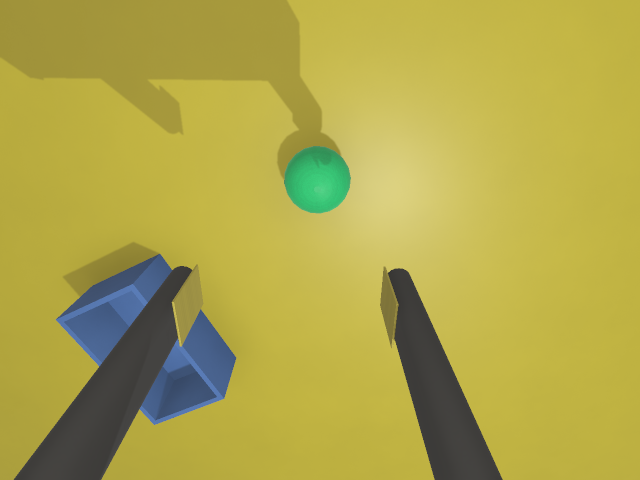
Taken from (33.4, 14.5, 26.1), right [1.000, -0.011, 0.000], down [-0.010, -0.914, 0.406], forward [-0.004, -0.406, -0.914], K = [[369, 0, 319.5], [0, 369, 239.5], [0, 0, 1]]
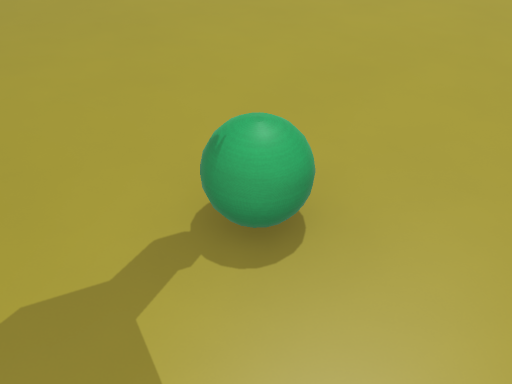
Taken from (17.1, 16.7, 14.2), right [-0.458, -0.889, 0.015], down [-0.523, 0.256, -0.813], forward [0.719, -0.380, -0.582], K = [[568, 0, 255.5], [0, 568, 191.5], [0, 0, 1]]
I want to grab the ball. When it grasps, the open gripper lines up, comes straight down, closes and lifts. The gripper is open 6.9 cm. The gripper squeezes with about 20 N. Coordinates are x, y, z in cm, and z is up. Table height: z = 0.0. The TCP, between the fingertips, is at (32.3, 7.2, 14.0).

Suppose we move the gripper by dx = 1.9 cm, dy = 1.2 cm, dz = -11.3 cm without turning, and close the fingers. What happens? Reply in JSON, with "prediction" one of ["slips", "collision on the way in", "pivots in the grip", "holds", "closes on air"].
{"prediction": "holds"}

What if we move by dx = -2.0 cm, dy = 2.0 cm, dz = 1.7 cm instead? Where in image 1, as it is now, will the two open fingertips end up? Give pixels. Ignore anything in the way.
(113, 257) and (330, 259)

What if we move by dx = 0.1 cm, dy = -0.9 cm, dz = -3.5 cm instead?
(228, 262) and (372, 264)
